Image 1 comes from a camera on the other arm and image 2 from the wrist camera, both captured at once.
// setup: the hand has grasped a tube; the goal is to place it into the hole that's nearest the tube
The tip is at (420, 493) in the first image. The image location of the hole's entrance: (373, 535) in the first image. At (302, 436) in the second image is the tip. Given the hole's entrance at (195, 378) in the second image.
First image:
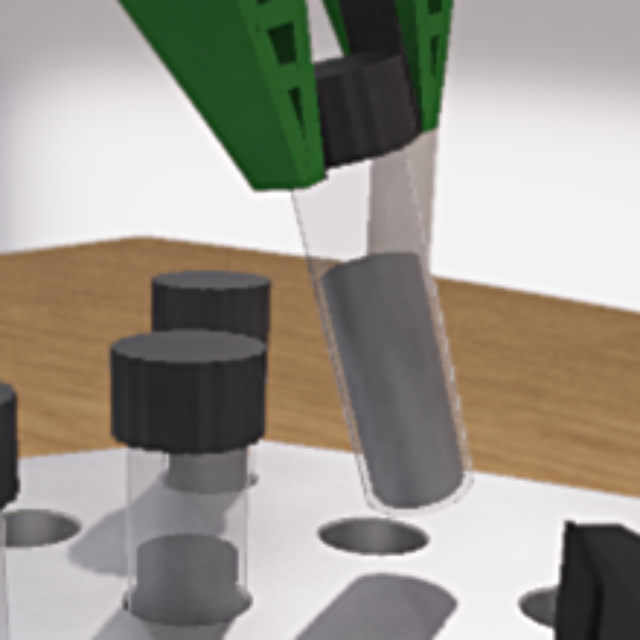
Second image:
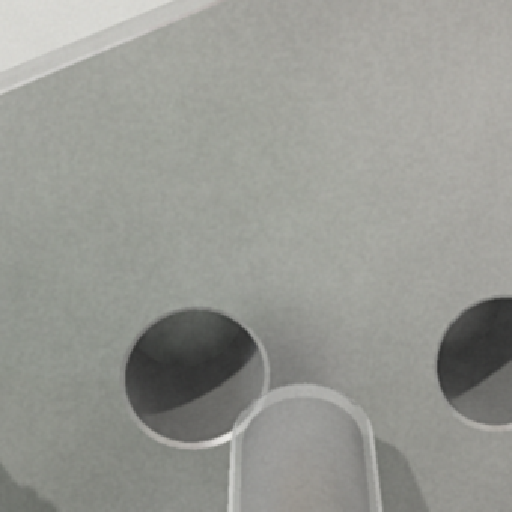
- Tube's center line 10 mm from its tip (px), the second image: (304, 492)
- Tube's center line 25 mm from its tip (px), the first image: (387, 345)
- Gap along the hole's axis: 11.5 mm
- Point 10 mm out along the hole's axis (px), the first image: (376, 478)
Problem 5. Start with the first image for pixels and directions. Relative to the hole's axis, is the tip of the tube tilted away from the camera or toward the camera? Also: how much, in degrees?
8° away
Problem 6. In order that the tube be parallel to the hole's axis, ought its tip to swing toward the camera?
Yes
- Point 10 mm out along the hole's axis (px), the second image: (200, 407)
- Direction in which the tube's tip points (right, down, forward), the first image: [0.22, 0.83, 0.52]
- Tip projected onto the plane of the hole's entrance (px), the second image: (290, 401)
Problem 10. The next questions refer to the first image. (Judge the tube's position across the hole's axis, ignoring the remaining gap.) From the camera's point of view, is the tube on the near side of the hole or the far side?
The near side.
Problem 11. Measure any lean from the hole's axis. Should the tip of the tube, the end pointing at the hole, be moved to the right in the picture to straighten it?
No
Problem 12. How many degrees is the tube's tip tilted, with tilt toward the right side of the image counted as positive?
15°
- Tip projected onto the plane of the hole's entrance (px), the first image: (415, 561)
